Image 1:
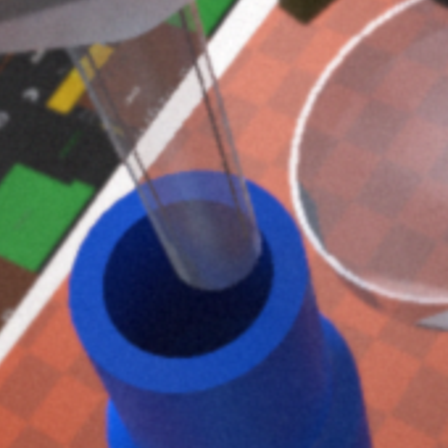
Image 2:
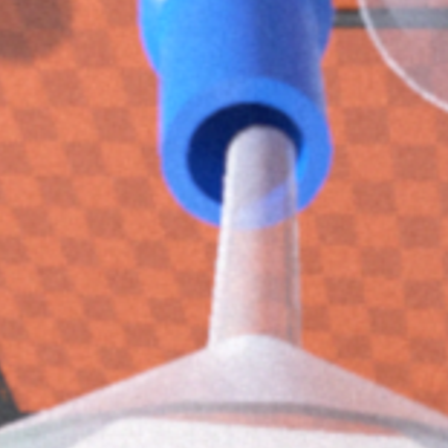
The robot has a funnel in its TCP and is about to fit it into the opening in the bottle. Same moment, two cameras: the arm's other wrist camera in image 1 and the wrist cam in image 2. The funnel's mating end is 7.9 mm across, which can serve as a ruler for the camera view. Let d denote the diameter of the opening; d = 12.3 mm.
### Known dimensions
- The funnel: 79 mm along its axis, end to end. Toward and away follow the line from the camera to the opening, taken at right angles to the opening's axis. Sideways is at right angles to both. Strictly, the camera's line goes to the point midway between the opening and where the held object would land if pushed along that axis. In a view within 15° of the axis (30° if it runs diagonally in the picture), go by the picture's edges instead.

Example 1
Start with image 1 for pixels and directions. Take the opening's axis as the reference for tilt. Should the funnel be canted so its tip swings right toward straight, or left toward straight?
Left

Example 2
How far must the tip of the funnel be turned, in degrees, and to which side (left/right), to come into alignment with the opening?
2 degrees, left

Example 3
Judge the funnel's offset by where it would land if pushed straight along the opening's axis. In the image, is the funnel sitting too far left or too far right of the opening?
Right

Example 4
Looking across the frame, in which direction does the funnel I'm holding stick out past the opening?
To the right.

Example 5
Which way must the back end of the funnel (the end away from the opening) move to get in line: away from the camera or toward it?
Toward it

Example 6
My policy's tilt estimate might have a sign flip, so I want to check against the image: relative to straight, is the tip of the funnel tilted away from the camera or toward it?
The tip is tilted toward the camera.

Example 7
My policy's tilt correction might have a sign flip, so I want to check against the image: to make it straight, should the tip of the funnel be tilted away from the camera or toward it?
The tip should be tilted away from the camera.
